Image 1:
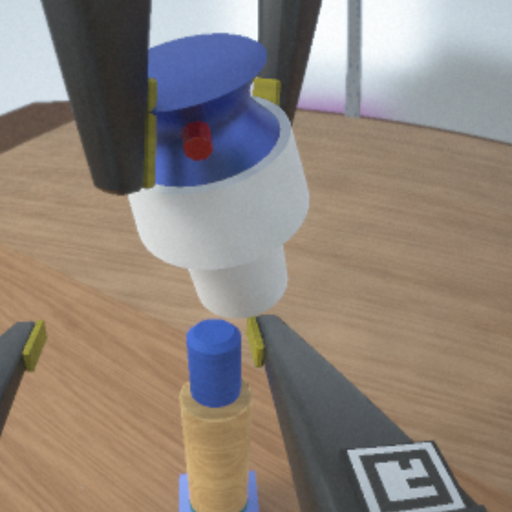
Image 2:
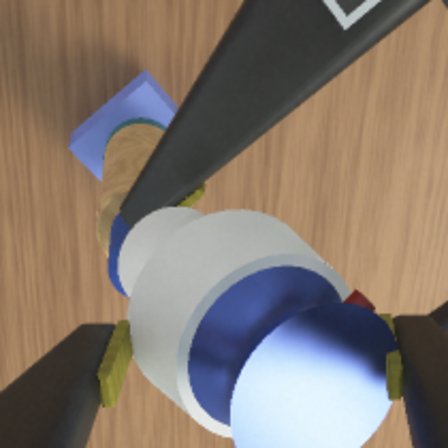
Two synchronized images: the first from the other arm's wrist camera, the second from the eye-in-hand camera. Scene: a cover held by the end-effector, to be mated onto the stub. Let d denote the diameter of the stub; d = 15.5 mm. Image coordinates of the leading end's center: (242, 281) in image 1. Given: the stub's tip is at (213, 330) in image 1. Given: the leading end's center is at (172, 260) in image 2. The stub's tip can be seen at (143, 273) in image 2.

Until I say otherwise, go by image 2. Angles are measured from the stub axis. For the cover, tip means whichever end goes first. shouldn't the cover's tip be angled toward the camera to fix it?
yes
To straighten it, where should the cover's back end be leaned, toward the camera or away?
It should be leaned away from the camera.
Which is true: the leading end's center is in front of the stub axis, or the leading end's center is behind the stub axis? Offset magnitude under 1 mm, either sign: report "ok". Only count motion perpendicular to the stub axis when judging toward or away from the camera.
In front
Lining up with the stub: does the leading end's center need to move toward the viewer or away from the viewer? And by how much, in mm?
Away, 14 mm
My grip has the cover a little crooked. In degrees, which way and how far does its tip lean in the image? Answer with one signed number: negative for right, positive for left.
20°
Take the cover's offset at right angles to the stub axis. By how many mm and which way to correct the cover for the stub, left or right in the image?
6 mm left
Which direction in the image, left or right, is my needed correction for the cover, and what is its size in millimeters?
Left, 6 mm
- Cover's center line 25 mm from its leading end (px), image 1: (220, 200)
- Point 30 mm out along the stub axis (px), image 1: (209, 233)
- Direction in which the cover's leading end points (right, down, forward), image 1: [0.27, 0.56, 0.79]
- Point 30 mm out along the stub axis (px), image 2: (143, 341)
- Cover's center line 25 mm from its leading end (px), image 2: (229, 312)
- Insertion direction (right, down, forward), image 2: [-0.16, -0.50, 0.85]
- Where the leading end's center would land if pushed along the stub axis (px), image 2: (168, 214)
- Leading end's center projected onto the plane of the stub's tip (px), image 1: (241, 360)
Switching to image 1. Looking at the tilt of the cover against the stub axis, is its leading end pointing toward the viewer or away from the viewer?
Away
